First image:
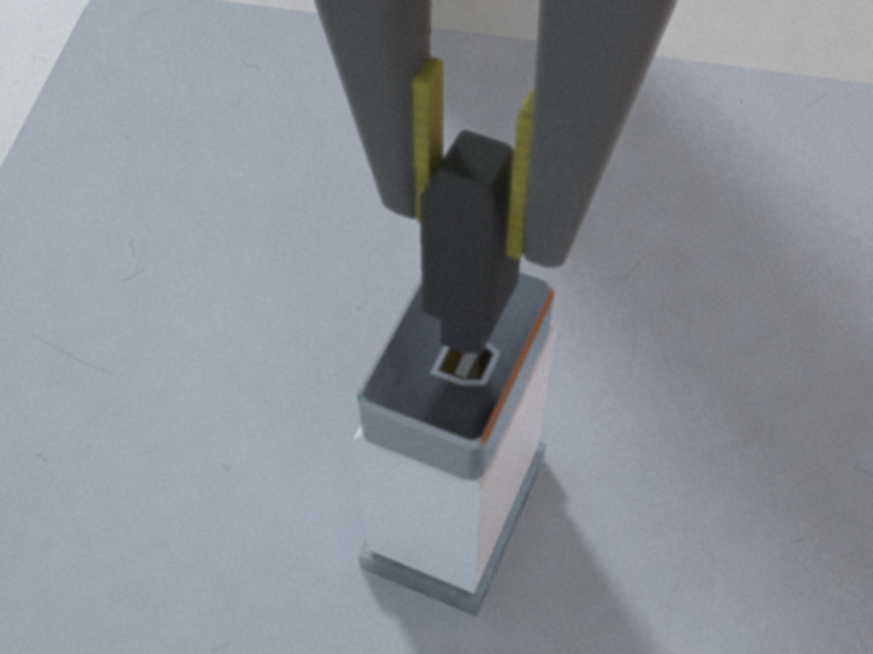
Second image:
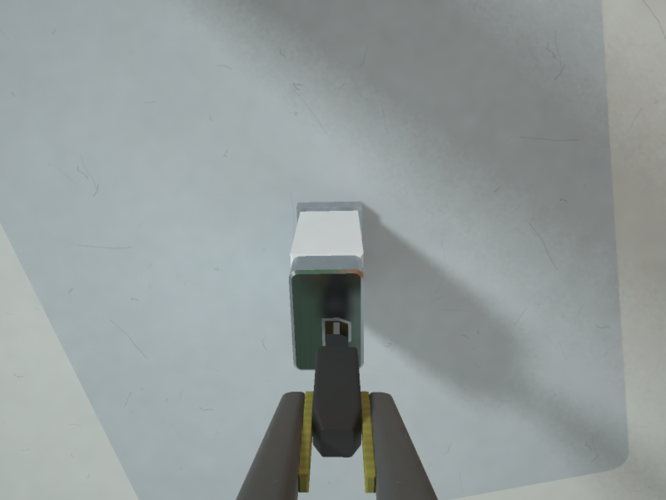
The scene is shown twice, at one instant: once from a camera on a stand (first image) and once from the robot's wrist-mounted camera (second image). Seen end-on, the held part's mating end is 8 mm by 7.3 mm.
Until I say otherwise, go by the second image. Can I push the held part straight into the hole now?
Yes. It's lined up and straight, so push it straight in.

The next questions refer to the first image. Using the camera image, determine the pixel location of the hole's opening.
(467, 359)

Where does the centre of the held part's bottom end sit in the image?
(469, 335)

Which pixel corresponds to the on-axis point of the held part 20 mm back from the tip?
(471, 267)

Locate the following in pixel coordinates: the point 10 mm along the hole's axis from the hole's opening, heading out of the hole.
(468, 329)

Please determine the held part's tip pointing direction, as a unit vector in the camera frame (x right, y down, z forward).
[0.00, 0.55, 0.84]

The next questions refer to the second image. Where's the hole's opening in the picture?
(336, 331)

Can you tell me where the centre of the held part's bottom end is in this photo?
(337, 344)

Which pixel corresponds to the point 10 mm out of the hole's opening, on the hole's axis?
(336, 347)

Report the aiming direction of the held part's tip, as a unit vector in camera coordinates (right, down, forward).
[0.01, -0.35, 0.94]

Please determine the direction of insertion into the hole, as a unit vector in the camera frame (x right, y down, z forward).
[0.01, -0.35, 0.94]

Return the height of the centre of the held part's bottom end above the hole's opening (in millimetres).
8.3

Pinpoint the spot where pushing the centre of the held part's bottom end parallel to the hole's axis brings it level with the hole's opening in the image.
(337, 331)

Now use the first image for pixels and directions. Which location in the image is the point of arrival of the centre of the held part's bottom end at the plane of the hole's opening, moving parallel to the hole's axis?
(468, 359)
